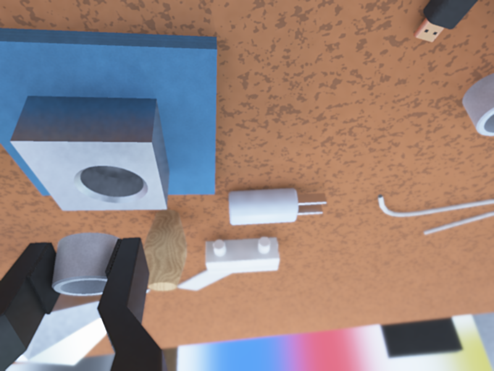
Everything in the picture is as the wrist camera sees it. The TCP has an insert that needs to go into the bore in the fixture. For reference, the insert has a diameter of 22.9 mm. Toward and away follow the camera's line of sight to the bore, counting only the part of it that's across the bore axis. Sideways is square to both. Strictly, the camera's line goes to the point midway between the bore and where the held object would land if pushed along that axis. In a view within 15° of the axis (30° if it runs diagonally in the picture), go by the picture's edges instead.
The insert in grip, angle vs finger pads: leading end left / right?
left

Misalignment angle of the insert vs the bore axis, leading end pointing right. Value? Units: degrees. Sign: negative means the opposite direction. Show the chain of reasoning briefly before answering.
Leading end at (92, 244)
10 mm back along its center line: (89, 270)
If it were straight, that would be at (87, 270)
The difference has a component of 2.6 px right
At about 3.0 px/mm, that's 2.6 / 3.0 = 0.9 mm
Its rear end leans asin(0.9 / 10) = 5° that way, so its leading end points left
So: -5
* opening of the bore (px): (111, 185)
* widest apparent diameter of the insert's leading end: 66 px
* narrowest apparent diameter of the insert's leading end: 23 px
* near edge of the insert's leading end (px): (94, 232)
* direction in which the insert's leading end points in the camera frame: [-0.14, -0.86, 0.49]
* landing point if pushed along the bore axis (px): (103, 185)
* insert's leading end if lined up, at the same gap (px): (101, 244)
